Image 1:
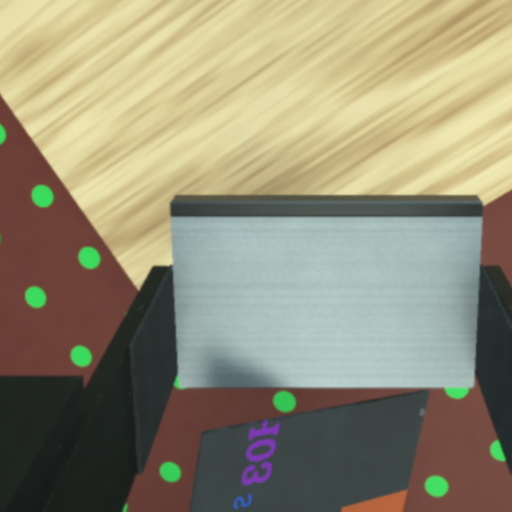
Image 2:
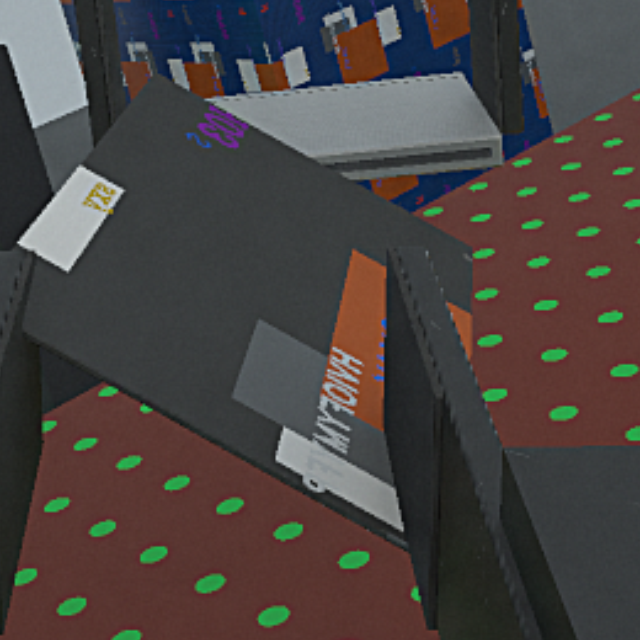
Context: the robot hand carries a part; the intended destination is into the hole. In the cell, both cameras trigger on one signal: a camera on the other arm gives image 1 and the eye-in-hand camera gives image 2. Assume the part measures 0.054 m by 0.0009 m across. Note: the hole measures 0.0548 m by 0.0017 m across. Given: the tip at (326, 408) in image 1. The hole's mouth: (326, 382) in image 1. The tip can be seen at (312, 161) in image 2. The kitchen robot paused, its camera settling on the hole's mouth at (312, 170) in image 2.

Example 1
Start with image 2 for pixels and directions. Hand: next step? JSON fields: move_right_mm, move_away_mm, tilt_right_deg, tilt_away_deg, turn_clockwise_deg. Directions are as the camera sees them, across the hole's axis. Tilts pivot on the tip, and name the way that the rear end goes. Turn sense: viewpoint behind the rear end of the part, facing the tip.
{"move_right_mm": -0.3, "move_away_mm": 2.8, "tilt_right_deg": 10, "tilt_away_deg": 2, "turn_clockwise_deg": -33}

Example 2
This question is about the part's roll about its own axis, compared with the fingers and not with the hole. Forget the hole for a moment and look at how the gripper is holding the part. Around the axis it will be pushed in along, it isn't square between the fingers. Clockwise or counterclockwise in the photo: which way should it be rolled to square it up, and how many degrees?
counterclockwise, 28.0 degrees

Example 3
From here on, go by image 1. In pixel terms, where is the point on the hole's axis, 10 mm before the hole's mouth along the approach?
(326, 426)

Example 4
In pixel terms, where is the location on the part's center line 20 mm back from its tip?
(309, 495)

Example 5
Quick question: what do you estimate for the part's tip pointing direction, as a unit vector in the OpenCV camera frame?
[0.17, -0.96, -0.24]

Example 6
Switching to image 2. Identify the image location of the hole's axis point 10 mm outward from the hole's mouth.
(316, 192)

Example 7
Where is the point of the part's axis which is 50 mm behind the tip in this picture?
(266, 293)

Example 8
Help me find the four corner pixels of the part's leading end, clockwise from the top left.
(163, 75), (464, 242), (461, 247), (161, 80)

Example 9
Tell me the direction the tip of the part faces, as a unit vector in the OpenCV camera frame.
[0.18, -0.27, 0.95]

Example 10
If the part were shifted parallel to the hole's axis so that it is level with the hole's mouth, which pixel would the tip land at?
(310, 152)

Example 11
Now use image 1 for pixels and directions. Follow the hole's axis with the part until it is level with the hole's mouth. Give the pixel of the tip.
(326, 389)

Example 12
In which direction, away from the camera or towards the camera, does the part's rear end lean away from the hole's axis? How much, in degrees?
towards, 0.6 deg

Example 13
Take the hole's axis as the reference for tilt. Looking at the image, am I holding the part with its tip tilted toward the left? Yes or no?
No

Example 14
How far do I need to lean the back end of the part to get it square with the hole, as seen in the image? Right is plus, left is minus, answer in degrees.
10.0°
